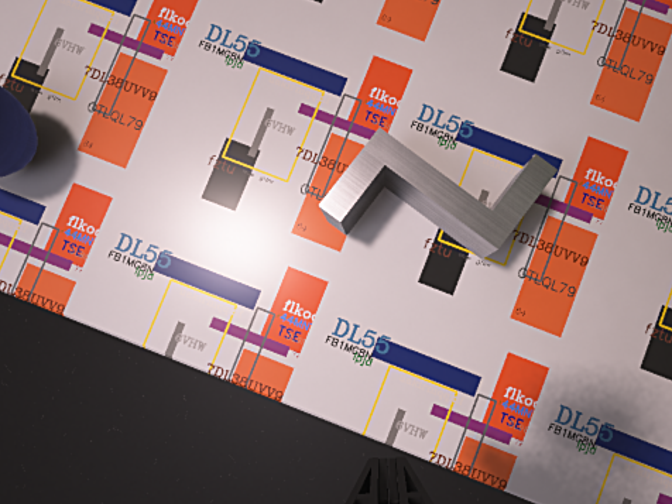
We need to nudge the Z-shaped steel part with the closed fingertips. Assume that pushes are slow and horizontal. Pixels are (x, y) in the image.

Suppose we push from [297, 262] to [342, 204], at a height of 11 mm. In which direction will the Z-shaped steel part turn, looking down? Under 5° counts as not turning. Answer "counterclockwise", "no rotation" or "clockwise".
clockwise
